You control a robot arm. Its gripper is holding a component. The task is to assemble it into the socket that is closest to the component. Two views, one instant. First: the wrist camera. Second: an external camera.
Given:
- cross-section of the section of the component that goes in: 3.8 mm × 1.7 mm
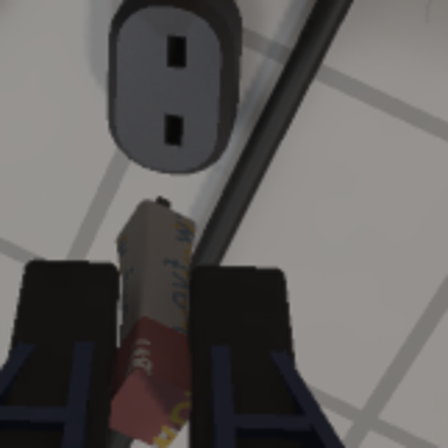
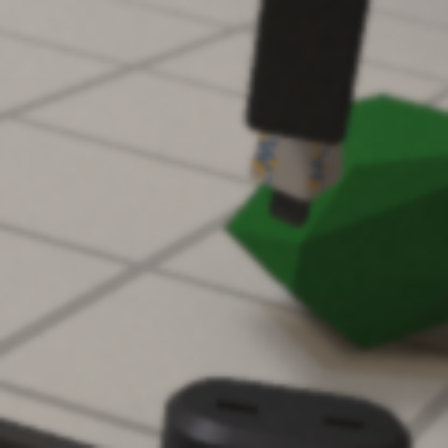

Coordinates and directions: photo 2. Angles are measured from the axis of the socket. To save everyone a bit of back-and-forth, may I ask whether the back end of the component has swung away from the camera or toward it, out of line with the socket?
Toward
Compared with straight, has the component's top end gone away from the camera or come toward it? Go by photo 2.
Toward
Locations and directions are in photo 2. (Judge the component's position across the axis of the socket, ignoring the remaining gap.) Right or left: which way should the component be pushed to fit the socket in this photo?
It should be pushed to the left.
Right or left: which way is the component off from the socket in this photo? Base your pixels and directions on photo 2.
It's off to the right.
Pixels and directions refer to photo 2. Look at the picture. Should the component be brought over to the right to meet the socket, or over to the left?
left
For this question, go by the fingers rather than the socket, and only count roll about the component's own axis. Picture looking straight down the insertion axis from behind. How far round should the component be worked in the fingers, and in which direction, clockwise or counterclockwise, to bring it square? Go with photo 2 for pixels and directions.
27.4° counterclockwise
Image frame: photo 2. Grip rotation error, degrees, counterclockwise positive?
-27.4°
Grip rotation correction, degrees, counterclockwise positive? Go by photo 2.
+27.4°
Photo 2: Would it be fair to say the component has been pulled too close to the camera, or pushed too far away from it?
pulled
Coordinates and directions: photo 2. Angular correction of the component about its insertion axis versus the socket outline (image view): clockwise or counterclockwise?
counterclockwise
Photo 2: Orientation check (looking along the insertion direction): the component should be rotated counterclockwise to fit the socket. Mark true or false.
True
